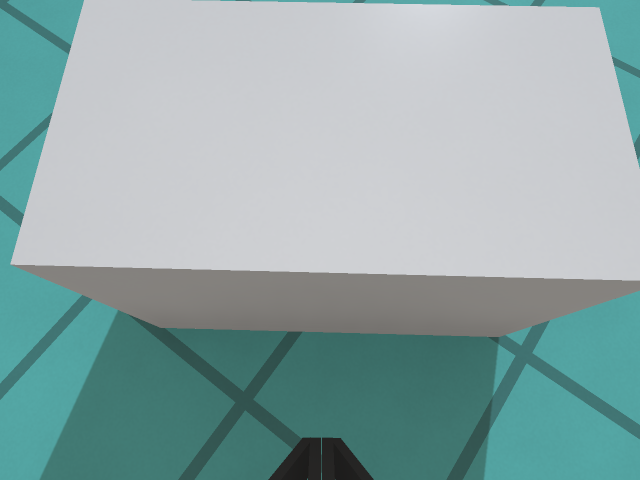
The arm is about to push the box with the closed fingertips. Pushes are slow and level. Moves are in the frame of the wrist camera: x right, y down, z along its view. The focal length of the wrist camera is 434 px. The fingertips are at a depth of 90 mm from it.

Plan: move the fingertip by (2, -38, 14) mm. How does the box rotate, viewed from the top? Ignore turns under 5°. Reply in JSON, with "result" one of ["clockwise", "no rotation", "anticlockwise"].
{"result": "no rotation"}
